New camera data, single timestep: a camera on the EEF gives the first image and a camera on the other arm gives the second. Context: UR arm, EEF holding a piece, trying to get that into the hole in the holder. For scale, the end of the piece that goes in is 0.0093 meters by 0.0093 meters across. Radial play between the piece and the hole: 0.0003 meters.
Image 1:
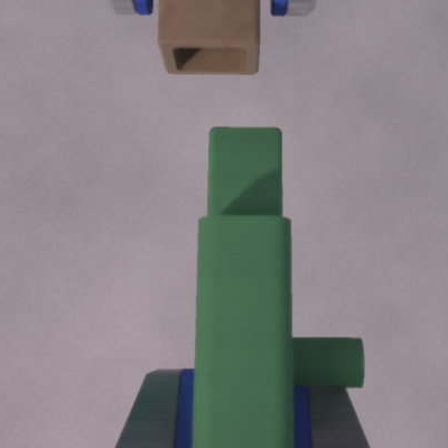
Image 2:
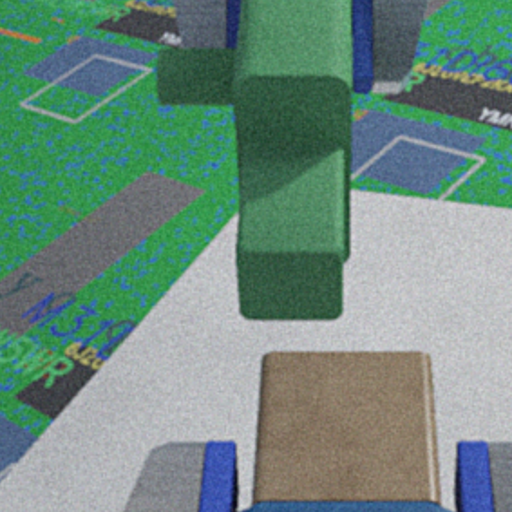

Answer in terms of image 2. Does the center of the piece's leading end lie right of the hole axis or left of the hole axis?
left
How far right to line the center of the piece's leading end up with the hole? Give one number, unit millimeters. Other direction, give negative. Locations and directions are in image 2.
+4.9
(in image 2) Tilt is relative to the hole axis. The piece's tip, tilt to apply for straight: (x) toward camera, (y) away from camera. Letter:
x
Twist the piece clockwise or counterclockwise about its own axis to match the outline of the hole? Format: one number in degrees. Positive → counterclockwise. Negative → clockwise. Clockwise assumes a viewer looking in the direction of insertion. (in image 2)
0
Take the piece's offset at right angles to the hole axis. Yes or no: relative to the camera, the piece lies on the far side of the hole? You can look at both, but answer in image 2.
No
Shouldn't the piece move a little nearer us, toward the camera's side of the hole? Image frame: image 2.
No
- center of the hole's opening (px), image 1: x=210, y=59
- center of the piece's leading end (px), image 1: x=245, y=138
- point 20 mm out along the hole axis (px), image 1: x=207, y=205
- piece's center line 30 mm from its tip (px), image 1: x=243, y=375
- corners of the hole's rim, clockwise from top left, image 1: x=171, y=47, x=246, y=47, x=246, y=71, x=177, y=71
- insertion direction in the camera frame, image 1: [0.01, -0.97, 0.23]
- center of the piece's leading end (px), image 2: x=290, y=287
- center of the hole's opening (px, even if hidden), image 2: x=346, y=407
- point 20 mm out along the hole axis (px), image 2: x=346, y=243
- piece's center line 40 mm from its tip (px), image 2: x=301, y=8
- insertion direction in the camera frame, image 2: [0.00, 0.56, -0.83]
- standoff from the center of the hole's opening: 11.6 mm
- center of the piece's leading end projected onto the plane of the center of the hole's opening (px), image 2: x=285, y=387
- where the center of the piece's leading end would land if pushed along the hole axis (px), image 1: x=246, y=54
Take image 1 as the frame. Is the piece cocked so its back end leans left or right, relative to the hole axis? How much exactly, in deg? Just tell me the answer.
0°
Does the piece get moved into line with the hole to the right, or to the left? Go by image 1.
left
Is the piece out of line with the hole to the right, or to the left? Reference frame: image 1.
right
